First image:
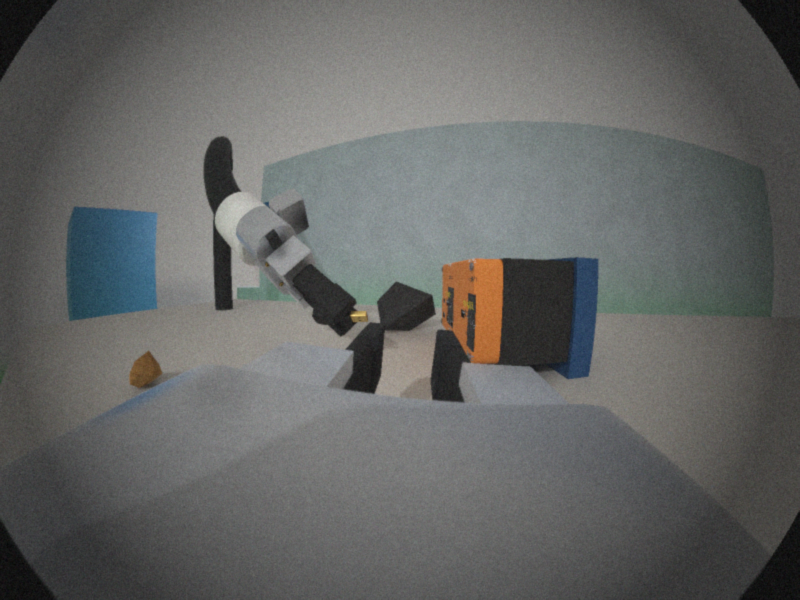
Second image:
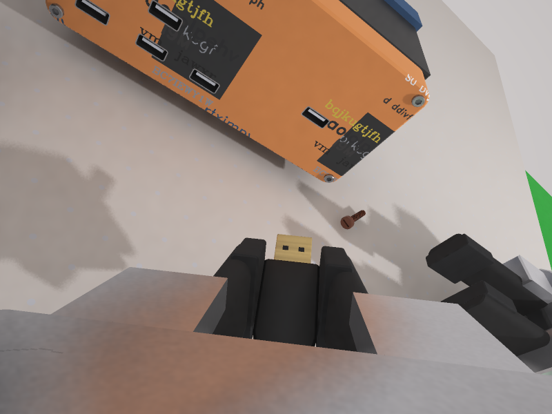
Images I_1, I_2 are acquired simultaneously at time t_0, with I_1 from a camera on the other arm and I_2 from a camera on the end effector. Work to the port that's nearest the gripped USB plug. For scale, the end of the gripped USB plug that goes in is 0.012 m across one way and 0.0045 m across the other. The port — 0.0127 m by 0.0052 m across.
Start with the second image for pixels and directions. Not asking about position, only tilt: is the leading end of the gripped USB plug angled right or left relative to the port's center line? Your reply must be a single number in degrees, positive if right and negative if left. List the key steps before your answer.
Leading end at (294, 239)
30 mm back along its center line: (286, 320)
If it were straight, that would be at (286, 320)
The difference has a component of 0.0 px right
At about 3.42 px/mm, that's 0.0 / 3.42 = 0.0 mm
Its tail end leans asin(0.0 / 30) = 0° that way
Final answer: 0

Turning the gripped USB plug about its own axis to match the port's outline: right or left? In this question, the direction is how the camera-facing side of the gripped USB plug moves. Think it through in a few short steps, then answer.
Across its leading end, its midline runs from (277, 237) to (311, 241)
Matched to the port, that would run from (280, 231) to (308, 246)
So it's rolled about 33° left
Final answer: Right
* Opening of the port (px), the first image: (462, 313)
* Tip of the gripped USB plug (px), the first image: (367, 316)
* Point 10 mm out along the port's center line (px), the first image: (450, 313)
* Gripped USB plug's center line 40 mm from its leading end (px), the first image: (317, 316)
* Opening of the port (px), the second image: (315, 117)
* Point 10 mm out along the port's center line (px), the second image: (314, 130)
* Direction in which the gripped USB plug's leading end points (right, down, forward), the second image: [0.11, -0.73, 0.67]
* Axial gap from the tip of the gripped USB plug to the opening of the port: 73.6 mm
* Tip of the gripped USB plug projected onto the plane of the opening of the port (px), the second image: (306, 117)
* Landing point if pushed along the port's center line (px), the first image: (461, 316)
